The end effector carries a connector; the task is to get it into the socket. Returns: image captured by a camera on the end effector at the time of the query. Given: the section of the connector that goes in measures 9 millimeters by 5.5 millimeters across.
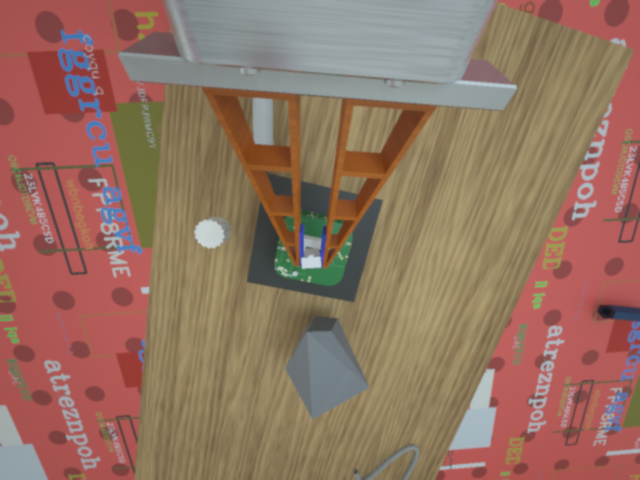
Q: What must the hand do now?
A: Turn the connector 16 degrees clockwise, as seen from its tail end. Then slide it straight in.
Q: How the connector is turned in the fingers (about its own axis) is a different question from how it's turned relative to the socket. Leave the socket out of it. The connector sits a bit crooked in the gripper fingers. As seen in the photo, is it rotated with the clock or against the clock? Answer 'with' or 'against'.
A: against
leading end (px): [311, 252]
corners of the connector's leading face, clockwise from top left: [304, 248], [318, 247], [319, 256], [305, 256]
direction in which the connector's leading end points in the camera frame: [-0.02, -0.22, 0.97]
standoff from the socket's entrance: 0.03 cm
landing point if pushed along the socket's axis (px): [311, 252]
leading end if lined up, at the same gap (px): [312, 252]
